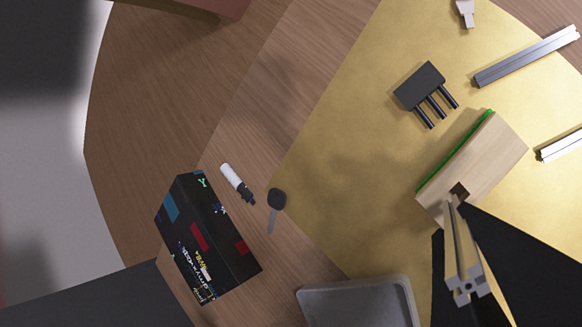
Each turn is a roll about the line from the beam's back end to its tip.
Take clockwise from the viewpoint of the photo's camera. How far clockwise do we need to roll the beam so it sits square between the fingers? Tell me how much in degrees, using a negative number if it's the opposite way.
-19
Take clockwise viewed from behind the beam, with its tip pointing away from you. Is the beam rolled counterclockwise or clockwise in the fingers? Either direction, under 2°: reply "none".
clockwise
